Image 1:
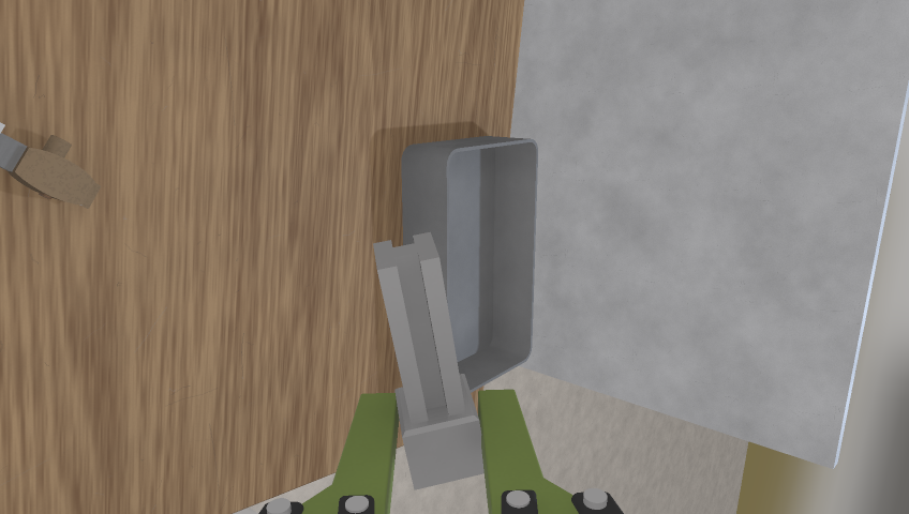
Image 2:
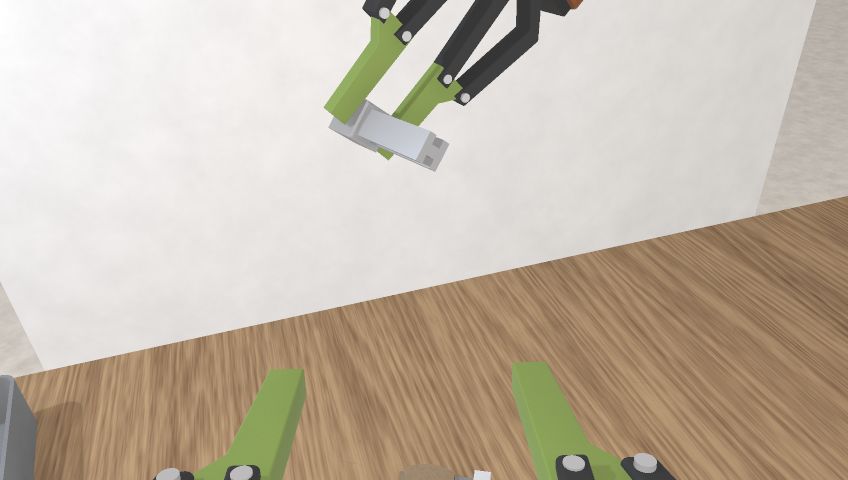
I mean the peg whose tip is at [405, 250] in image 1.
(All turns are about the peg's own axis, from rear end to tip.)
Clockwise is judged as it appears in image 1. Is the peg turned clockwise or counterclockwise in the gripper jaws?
Counterclockwise

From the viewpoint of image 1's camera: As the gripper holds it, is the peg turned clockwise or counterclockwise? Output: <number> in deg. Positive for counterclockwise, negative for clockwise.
8
